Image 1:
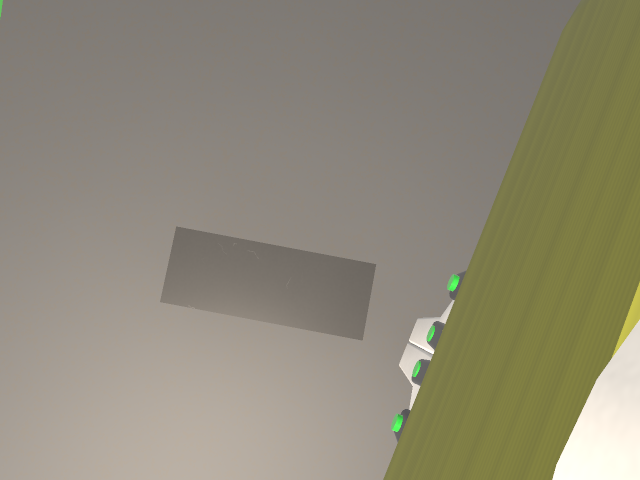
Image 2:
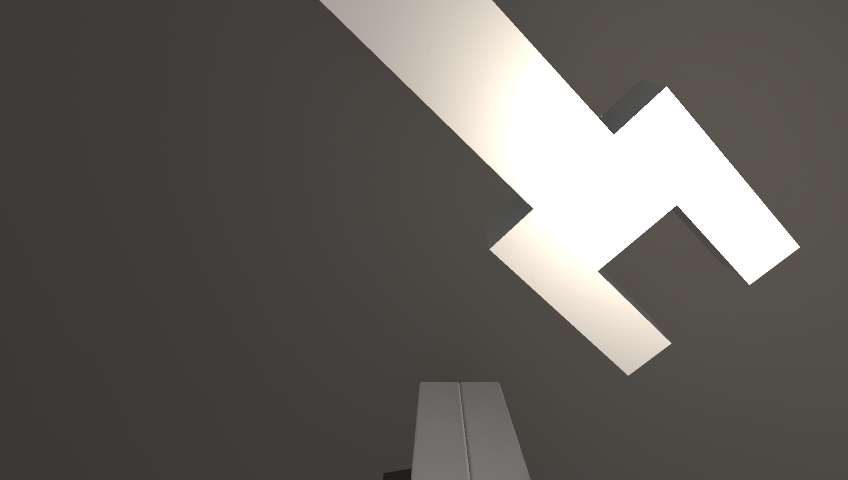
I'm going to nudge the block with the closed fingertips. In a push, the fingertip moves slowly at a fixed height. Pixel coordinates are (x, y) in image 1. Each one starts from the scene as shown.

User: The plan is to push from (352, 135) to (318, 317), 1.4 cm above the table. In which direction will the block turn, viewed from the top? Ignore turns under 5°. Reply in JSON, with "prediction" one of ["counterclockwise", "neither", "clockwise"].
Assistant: {"prediction": "clockwise"}

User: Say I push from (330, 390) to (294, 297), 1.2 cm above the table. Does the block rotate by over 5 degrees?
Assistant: Yes.

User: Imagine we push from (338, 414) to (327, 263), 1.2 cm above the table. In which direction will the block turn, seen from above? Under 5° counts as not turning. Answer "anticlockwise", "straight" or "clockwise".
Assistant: anticlockwise
